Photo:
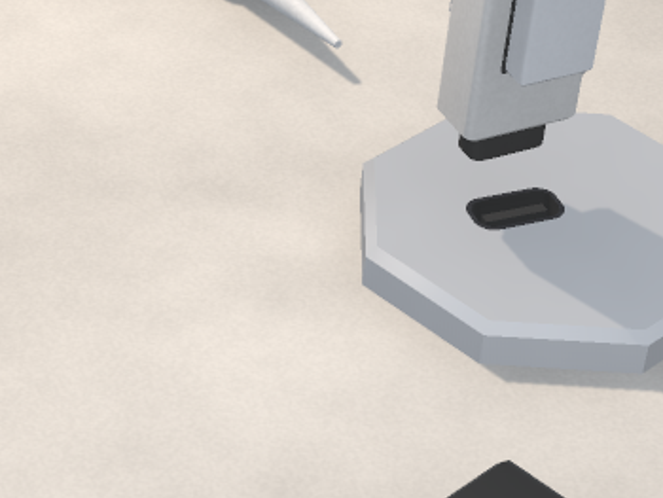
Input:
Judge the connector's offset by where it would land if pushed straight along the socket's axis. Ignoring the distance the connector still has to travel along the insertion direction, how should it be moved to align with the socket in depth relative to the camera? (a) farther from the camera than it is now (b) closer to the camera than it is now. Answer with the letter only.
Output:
b
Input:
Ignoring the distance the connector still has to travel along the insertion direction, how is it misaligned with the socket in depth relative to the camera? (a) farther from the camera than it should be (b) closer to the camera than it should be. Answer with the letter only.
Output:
a
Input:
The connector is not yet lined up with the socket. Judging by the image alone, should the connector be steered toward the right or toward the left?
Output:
Toward the right
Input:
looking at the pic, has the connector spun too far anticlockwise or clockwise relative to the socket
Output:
anticlockwise
